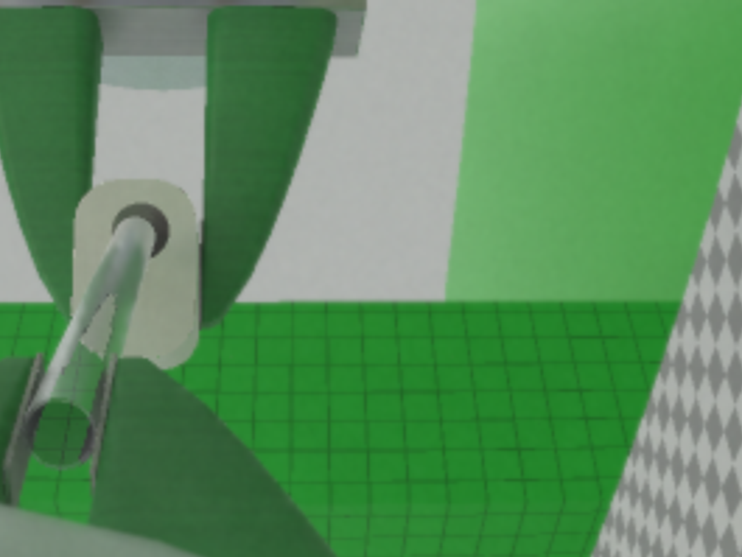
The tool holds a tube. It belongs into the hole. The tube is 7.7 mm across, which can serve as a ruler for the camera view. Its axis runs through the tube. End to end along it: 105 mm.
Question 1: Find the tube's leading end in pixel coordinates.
(134, 237)

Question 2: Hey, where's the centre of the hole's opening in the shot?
(140, 231)

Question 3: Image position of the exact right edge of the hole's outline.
(169, 231)

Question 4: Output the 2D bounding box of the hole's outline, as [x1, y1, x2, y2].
[111, 203, 169, 260]

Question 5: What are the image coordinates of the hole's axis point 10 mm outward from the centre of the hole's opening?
(136, 220)

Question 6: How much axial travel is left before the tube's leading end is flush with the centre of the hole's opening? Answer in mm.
Unclear when looking along the axis: about 6 to 29 mm. A look from the side would help.

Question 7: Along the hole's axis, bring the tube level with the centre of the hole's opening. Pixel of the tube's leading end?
(139, 247)

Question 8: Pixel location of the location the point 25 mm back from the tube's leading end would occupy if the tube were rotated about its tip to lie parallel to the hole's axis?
(122, 207)

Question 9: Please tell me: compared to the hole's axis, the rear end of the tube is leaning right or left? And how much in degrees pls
1° right

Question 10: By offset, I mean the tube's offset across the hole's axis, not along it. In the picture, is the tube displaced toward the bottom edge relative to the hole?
Yes

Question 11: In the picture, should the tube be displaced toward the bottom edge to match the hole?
No

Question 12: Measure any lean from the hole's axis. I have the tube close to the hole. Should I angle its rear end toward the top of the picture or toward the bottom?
Top
